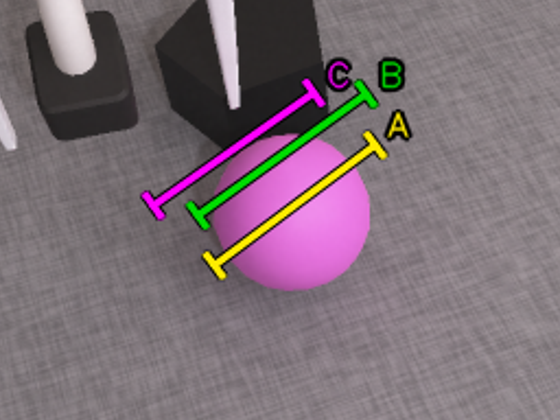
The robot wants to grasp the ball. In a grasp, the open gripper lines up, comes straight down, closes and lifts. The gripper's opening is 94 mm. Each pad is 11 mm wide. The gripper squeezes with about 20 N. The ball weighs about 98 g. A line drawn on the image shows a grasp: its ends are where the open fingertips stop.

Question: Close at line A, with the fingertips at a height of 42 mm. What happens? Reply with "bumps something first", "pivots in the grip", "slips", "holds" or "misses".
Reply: holds
